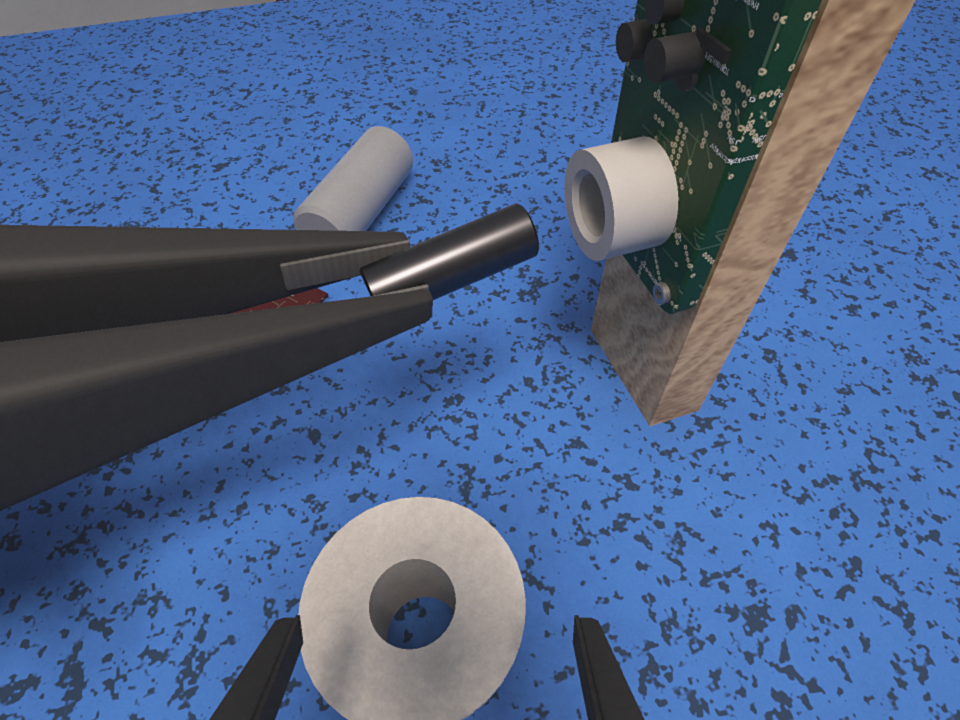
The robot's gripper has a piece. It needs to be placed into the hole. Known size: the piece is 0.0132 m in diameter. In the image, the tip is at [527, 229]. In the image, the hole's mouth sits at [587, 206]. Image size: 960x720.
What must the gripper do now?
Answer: Swing the piece's tail end 9° toward the top of the picture, pivoting on its tip. Move the piece 1.9 mm toward the top of the picture and 2.0 mm away from the viewer. Then slide it straight in.

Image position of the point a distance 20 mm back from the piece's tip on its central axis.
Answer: [449, 262]

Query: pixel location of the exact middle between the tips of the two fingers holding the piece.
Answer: [418, 274]

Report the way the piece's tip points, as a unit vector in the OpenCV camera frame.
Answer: [0.91, -0.41, 0.12]

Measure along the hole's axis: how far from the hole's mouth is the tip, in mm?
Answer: 16.7 mm

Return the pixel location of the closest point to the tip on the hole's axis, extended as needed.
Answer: [523, 221]

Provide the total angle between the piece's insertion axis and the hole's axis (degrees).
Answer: 9
